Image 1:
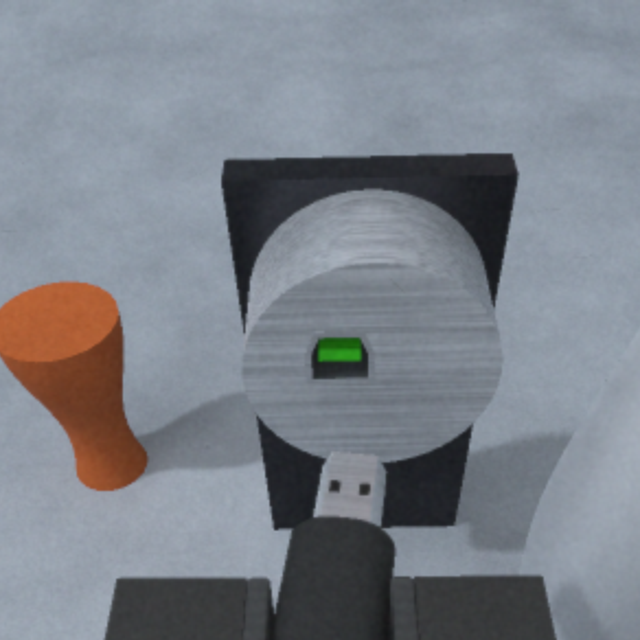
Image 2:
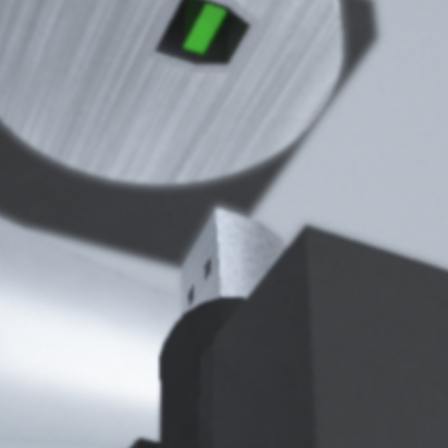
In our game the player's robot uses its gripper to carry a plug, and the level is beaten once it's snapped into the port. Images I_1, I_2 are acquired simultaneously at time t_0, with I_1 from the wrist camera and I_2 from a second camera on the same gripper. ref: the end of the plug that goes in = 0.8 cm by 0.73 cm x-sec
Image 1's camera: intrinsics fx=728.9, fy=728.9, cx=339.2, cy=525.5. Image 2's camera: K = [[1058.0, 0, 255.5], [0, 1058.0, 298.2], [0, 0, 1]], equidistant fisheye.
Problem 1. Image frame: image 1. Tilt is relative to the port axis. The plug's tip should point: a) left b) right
a
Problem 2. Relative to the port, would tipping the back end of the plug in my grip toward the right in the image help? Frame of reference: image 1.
Yes
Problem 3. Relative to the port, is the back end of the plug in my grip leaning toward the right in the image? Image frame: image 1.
No
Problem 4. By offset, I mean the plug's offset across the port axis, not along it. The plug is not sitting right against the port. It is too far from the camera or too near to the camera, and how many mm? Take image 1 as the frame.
Too near to the camera, by 4.3 mm.
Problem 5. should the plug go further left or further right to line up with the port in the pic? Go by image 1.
further left
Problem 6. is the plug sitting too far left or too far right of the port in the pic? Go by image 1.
too far right
